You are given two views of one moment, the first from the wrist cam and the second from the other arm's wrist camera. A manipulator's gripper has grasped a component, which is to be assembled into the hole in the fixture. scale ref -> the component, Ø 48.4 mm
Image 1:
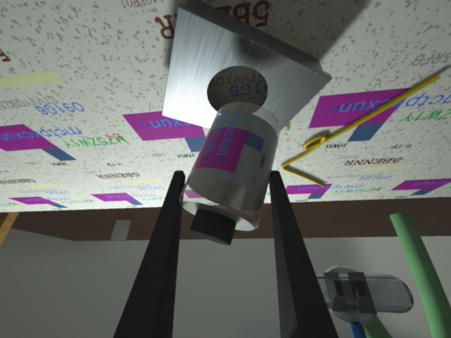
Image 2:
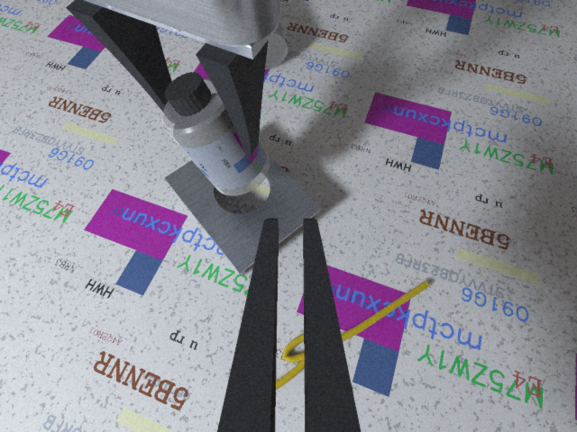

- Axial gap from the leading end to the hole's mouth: 33.2 mm
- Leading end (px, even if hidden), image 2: (242, 171)
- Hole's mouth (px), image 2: (241, 188)
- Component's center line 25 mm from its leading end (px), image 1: (238, 153)

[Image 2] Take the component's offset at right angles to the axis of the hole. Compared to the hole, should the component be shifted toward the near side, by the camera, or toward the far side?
Toward the far side, 5.3 mm.

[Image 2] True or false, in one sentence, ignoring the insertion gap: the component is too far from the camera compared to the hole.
False, it is not too far from the camera.
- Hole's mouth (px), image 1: (237, 95)
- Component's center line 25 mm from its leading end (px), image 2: (228, 150)
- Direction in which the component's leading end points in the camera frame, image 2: [0.30, 0.49, 0.82]
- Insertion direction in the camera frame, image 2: [0.02, 0.42, 0.91]

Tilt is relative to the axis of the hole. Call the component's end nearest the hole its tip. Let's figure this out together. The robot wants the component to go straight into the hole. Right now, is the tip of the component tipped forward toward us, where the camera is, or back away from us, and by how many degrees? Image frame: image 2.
Forward toward us, 10 degrees.

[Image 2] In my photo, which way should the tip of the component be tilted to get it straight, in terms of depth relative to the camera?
Away from the camera
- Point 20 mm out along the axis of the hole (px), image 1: (237, 112)
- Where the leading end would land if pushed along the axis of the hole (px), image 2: (248, 192)
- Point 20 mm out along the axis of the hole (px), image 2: (238, 176)
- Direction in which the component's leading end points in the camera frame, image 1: [0.30, -0.85, 0.43]

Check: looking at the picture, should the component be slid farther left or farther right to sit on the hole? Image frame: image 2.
Farther left

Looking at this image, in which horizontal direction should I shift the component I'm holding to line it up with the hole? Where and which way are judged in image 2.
To the left.
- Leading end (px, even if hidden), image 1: (247, 125)
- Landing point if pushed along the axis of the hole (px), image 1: (245, 95)

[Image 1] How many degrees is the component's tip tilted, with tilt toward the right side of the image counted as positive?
17°

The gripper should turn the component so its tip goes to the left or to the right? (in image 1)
So the tip goes to the left.
